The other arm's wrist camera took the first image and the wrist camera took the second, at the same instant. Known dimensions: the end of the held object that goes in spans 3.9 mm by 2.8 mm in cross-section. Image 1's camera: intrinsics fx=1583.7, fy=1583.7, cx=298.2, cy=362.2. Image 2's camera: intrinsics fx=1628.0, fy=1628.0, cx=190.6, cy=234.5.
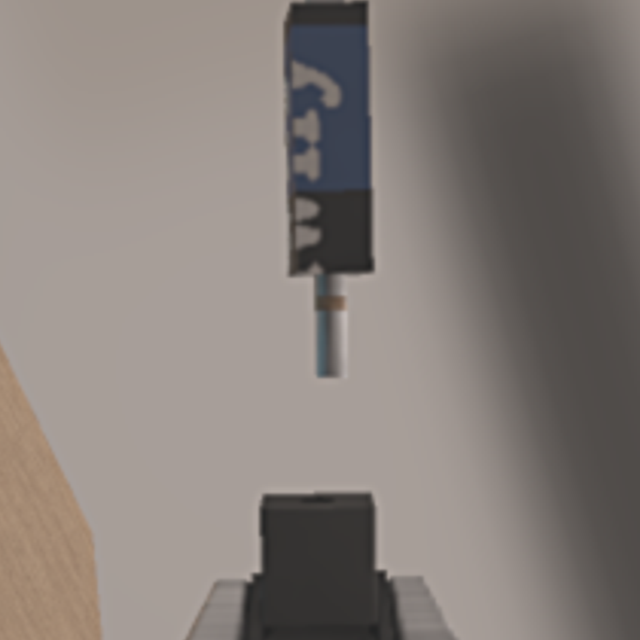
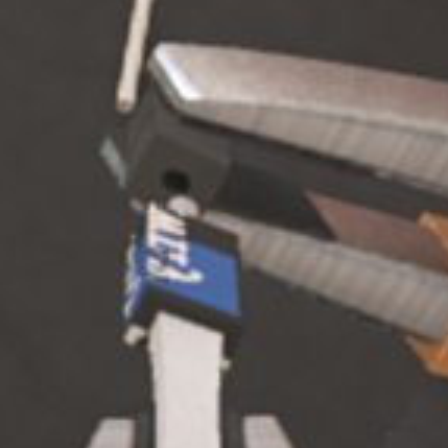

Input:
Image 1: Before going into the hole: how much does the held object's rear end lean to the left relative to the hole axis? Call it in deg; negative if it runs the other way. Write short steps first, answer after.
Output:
Tip at (332, 377)
30 mm back along its center line: (324, 36)
If it were straight, that would be at (324, 36)
The difference has a component of 0.1 px to the left
At about 11.39 px/mm, that's 0.1 / 11.39 = 0.0 mm
Its rear end leans asin(0.0 / 30) = 0° that way
So: 0

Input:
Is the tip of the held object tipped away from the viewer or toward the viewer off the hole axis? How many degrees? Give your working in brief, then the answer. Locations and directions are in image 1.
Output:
If it were straight, the held object would be seen about 87° from end-on
It's seen about 87° from end-on
Its rear end leans 87 - 87 = 0°
So: 0°

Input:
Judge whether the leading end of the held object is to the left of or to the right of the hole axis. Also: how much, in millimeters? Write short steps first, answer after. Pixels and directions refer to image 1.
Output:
Tip at (332, 377), hole at (317, 500)
Gap along the axis ≈ 10.9 mm
Pushed straight in, it lands at (334, 500)
Its miss has a component of 17.6 px to the right
Scale that way ≈ 11.25 px/mm
Offset = 17.6 / 11.25 = 1.6 mm
So: 1.6 mm right

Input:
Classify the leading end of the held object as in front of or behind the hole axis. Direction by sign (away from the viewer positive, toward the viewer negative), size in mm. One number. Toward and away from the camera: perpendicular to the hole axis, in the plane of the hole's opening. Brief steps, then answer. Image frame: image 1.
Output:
Image 1: tip at (332, 377), hole at (317, 500)
Image 2: tip at (183, 207), hole at (176, 181)
Let g be the gap along the axis, d the offset away from image 1's camera, and s the offset to the right in image 1
s ≈ 1.6 mm
In image 1 it looks 10.8 mm out along the axis: 0.99 g + 0.12 d = 10.8
In image 2 it looks 0.9 mm across the axis (right is positive): -0.88 d + 0.47 s = 0.9
Solving: g = 10.9 mm, d = -0.2 mm
So: -0.2
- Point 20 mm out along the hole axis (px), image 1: (312, 275)
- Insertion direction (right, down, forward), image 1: [0.02, 1.00, 0.04]
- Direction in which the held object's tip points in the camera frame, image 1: [0.02, 1.00, 0.04]
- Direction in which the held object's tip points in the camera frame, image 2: [-0.01, -0.44, 0.90]
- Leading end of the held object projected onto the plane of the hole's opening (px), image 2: (182, 172)
